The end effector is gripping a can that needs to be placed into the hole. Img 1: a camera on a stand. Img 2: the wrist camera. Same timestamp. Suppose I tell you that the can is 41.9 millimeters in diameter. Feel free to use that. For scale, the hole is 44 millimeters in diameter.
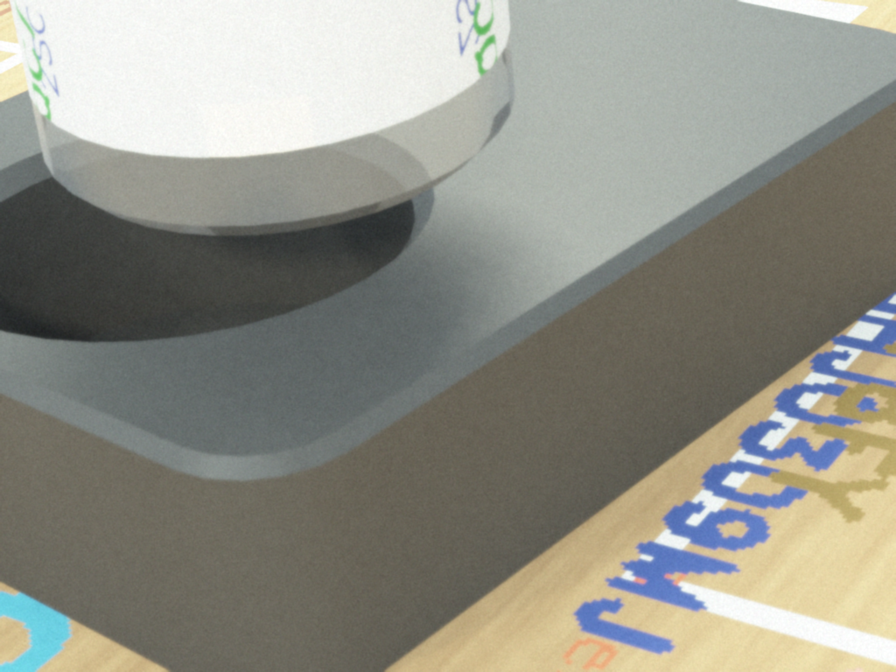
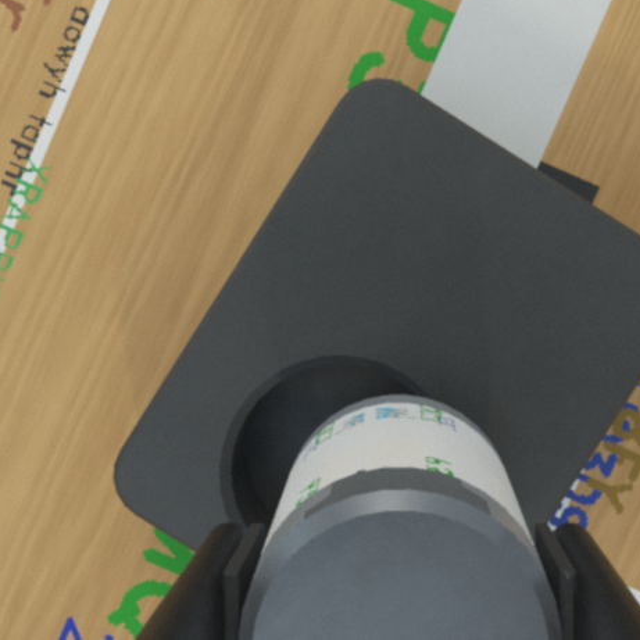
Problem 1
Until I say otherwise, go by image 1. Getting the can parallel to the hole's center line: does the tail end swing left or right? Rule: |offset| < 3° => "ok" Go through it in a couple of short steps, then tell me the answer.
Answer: Leading end at (281, 130)
10 mm back along its center line: (266, 26)
If it were straight, that would be at (267, 24)
The difference has a component of 1.6 px left
At about 11.56 px/mm, that's 1.6 / 11.56 = 0.1 mm
Its tail end leans asin(0.1 / 10) = 1° that way, so its leading end points right
Answer: ok

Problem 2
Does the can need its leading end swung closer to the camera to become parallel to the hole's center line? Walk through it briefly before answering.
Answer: Leading end at (281, 130)
10 mm back along its center line: (266, 26)
If it were straight, that would be at (267, 24)
The difference has a component of 2.2 px closer to the camera
At about 4.0 px/mm, that's 2.2 / 4.0 = 0.6 mm
Its tail end leans asin(0.6 / 10) = 3° that way, so its leading end points farther from the camera
Answer: yes

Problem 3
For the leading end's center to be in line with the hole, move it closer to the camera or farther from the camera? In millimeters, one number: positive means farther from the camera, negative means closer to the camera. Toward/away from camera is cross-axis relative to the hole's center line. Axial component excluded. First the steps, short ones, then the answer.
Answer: Image 1: leading end at (281, 130), hole at (177, 216)
Image 2: leading end at (398, 501), hole at (339, 474)
Let g be the gap along the axis, d the offset away from image 1's camera, and s the offset to the right in image 1
s ≈ 10.5 mm
In image 1 it looks 6.2 mm out along the axis: 0.91 g + 0.41 d - 0.01 s = 6.2
In image 2 it looks 2.2 mm out along the axis: 0.27 g - 0.82 d - 0.5 s = 2.2
Solving: g = 9.6 mm, d = -5.9 mm
Answer: 5.9
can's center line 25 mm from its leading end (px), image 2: (399, 555)
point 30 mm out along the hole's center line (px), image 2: (327, 523)
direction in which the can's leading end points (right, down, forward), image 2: [-0.01, -0.09, 1.00]
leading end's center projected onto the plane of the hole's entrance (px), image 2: (398, 486)
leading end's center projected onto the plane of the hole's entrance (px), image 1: (294, 227)
